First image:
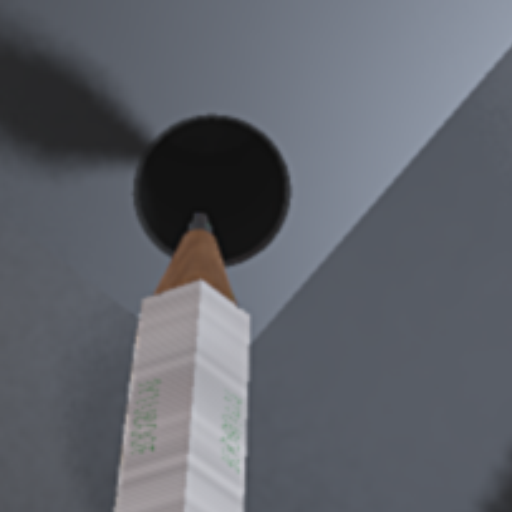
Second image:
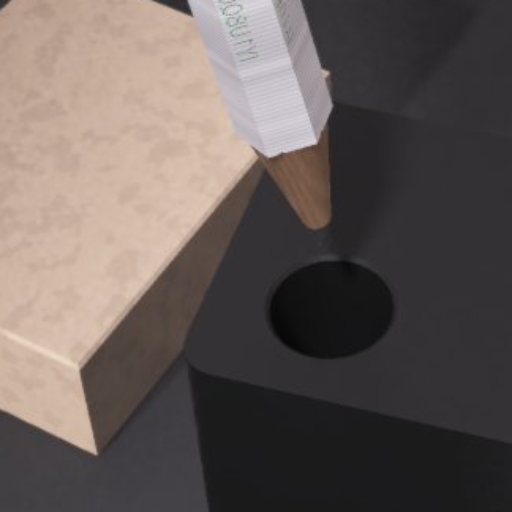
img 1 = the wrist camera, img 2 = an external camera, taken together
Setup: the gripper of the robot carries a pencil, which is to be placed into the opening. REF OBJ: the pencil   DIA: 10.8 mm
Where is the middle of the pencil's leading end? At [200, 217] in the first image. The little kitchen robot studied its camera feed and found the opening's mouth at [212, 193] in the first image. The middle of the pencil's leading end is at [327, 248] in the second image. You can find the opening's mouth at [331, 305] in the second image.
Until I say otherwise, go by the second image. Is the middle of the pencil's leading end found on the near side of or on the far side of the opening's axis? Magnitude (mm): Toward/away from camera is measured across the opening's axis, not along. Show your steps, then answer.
The second image: leading end at [327, 248], opening at [331, 305]
The first image: leading end at [200, 217], opening at [212, 193]
Let g be the gap along the axis, d the offset away from the second image's camera, and s the offset to the right in the second image
s ≈ -0.1 mm
In the second image it looks 6.7 mm out along the axis: 0.61 g + 0.79 d = 6.7
In the first image it looks -1.2 mm across the axis (right is positive): -0.94 d + 0.35 s = -1.2
Solving: g = 9.4 mm, d = 1.2 mm
Final answer: 1.2 mm to the far side
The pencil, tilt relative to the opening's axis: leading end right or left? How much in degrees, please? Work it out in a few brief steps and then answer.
Leading end at [327, 248]
30 mm back along its center line: [270, 76]
If it were straight, that would be at [315, 69]
The difference has a component of 45.8 px left
At about 9.5 px/mm, that's 45.8 / 9.5 = 4.8 mm
Its back end leans asin(4.8 / 30) = 9° that way, so its leading end points right
Final answer: 9° right
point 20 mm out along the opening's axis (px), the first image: [214, 255]
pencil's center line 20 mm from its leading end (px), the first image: [192, 318]
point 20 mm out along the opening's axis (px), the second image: [324, 196]
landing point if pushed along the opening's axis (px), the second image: [330, 297]
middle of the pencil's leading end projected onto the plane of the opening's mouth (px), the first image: [200, 190]
